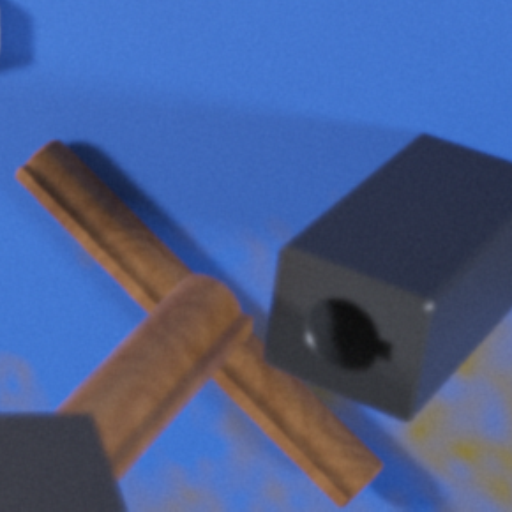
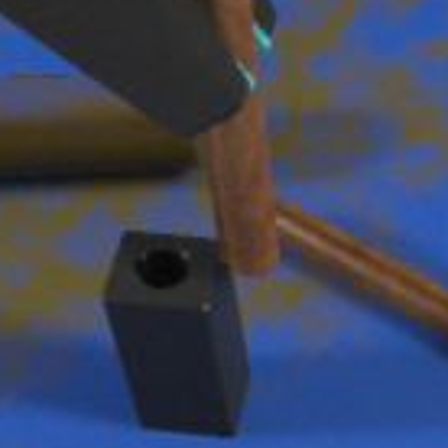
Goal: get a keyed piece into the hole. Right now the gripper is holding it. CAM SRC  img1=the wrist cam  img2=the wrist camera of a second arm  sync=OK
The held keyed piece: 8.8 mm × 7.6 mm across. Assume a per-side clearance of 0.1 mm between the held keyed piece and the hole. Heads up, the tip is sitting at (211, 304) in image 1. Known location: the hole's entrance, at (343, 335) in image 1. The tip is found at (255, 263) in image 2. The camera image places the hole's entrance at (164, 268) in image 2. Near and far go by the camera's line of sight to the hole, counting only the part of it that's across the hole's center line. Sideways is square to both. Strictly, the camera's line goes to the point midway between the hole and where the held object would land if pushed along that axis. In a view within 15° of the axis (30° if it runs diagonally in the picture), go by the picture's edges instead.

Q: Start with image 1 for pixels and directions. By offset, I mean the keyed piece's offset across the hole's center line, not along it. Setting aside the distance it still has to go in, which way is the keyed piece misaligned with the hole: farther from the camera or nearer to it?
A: Farther

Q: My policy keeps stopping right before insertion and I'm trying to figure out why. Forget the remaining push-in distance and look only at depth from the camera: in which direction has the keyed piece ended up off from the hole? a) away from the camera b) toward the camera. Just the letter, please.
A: a

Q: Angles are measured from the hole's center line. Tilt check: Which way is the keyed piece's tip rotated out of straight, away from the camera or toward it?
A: The tip is rotated 6° toward the camera.

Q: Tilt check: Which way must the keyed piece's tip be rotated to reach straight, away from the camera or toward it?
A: The tip must be rotated 6° away from the camera.

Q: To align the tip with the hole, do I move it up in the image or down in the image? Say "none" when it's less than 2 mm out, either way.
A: down

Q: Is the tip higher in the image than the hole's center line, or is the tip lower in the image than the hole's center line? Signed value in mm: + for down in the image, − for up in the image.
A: -10.9

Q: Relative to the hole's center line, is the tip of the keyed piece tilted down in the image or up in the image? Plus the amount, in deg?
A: up, 5°

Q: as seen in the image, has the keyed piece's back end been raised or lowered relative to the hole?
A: it's been lowered.
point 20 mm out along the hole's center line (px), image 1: (248, 425)
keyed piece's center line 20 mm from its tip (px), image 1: (109, 412)
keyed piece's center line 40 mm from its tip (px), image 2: (226, 40)
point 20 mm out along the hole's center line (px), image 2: (142, 178)
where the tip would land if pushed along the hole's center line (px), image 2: (256, 269)
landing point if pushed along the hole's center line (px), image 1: (218, 298)
